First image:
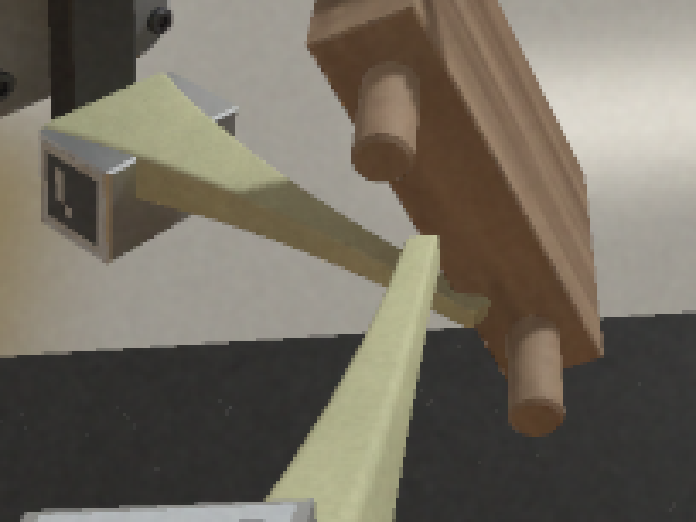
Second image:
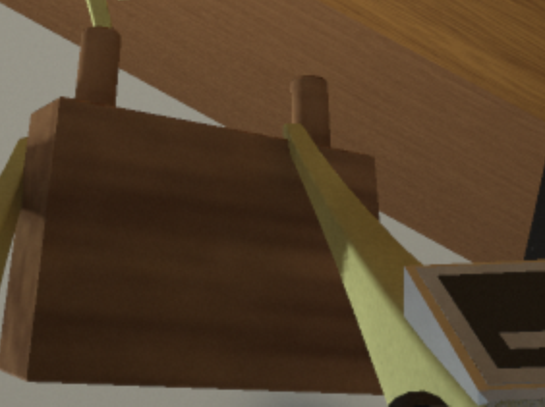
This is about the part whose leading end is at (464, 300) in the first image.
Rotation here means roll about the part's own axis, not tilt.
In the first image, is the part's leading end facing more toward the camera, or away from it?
Toward
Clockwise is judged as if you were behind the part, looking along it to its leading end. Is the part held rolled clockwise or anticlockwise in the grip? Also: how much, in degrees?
Clockwise, 29°
